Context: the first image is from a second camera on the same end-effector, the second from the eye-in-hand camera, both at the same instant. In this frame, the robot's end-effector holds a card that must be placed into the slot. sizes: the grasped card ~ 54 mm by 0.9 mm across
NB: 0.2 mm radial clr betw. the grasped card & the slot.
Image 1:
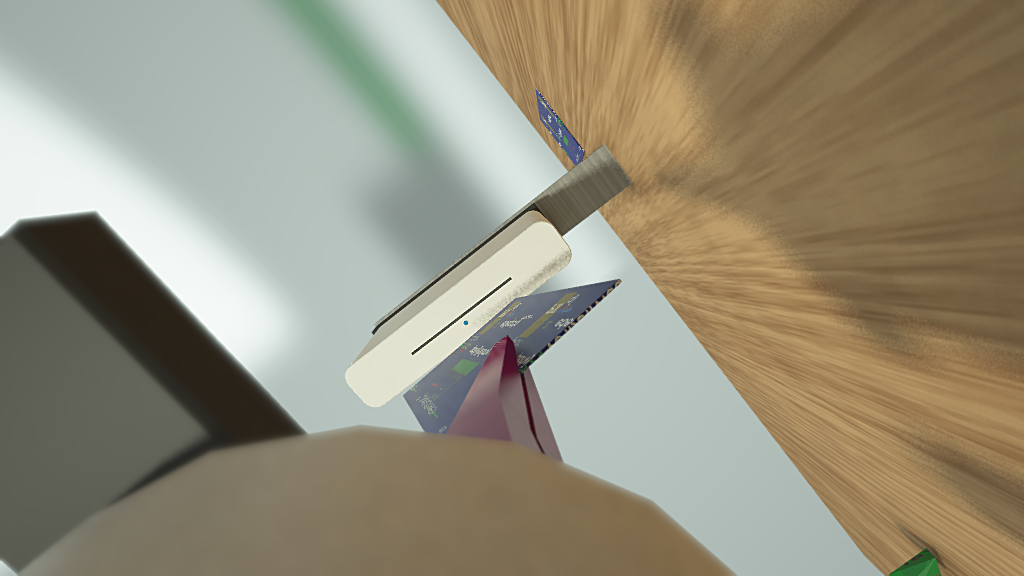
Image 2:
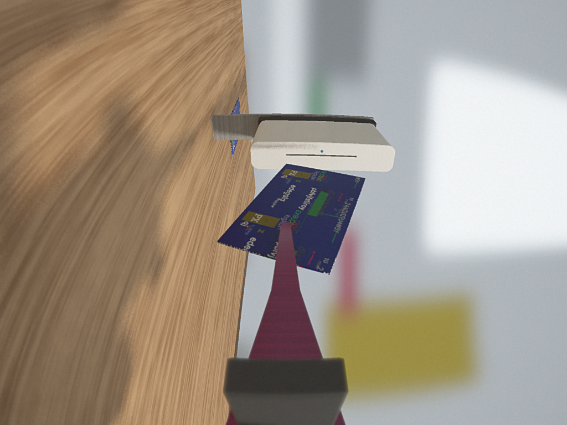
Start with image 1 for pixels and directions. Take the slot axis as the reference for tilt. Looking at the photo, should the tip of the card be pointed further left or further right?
It should be pointed further right.
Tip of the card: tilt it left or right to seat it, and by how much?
Right by 10°
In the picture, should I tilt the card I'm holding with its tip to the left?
No
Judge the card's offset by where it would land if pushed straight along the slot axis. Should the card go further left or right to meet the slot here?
left
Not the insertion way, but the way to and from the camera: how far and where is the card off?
1.0 mm too far from the camera
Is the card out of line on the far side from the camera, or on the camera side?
On the far side from the camera, 1.0 mm.
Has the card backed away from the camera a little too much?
Yes
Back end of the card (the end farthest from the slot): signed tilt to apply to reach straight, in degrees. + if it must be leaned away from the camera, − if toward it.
19°
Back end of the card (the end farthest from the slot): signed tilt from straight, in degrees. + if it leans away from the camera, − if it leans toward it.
-19°
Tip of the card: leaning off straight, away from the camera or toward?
Away
